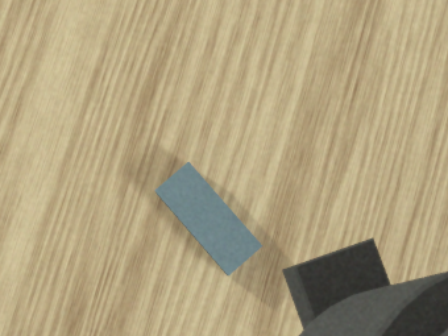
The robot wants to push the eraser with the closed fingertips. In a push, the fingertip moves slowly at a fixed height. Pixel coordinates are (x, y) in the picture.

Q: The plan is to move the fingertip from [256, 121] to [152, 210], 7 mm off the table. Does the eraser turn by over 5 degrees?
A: Yes
